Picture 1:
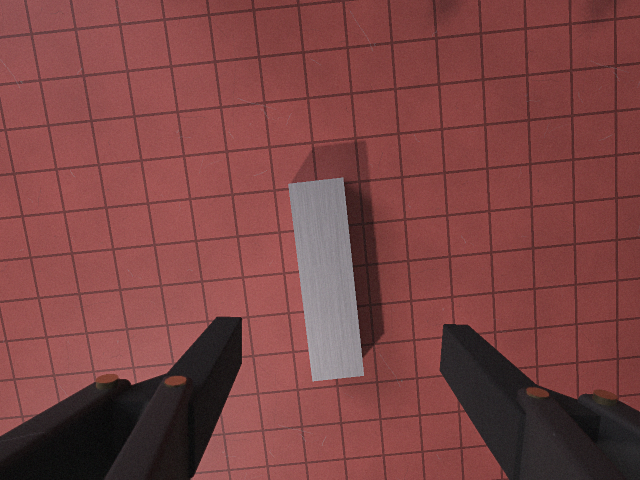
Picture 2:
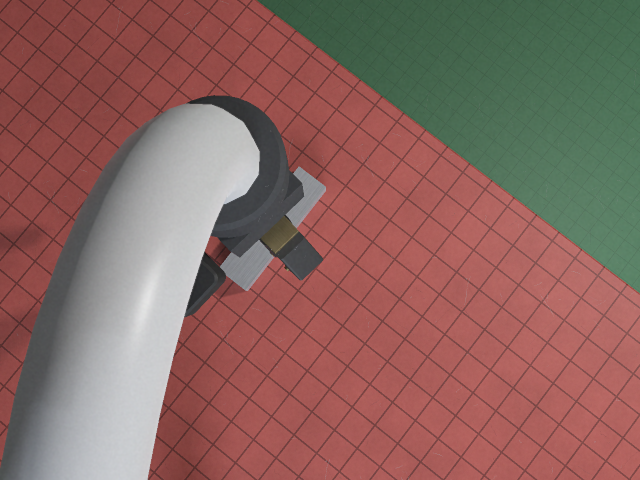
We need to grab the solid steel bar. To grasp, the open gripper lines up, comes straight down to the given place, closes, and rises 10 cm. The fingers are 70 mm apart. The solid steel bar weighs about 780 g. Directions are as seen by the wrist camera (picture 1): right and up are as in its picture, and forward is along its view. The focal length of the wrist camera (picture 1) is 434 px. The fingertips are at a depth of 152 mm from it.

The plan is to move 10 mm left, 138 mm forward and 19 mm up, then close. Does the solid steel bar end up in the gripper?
Yes

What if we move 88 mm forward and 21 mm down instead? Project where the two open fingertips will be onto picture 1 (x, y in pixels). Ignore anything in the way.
(270, 343) and (396, 347)

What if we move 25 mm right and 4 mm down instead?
(314, 352) and (513, 358)
